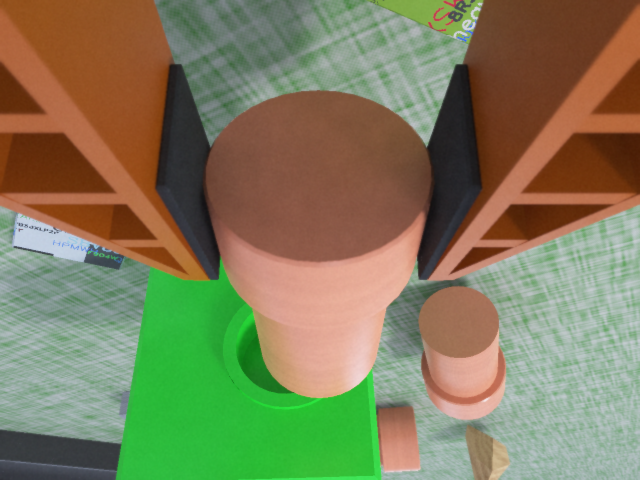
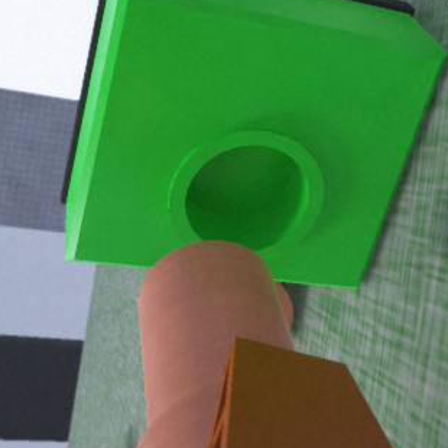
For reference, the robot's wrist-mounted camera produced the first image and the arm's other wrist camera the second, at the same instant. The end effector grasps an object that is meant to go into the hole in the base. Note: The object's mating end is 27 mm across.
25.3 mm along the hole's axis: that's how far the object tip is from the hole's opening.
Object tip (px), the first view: [319, 340]
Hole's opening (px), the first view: [286, 343]
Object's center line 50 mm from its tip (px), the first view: [318, 209]
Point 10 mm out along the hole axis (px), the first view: [285, 328]
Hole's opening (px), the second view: [248, 200]
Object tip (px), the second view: [207, 297]
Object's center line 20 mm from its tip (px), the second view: [221, 366]
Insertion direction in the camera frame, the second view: [-0.24, -0.45, 0.86]
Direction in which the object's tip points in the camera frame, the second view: [-0.23, -0.45, 0.86]
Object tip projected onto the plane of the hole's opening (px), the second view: [193, 227]
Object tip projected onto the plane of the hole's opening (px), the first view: [319, 379]
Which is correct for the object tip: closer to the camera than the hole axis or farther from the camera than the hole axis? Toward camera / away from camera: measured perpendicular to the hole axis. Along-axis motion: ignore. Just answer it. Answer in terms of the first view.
Closer
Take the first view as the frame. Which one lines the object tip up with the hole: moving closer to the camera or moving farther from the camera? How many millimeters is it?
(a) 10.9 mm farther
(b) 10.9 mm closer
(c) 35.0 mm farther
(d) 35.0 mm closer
a
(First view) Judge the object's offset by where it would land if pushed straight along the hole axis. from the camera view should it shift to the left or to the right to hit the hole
to the left
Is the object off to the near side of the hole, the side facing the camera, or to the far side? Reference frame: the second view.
far
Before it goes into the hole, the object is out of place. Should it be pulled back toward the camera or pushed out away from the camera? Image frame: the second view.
Pulled back
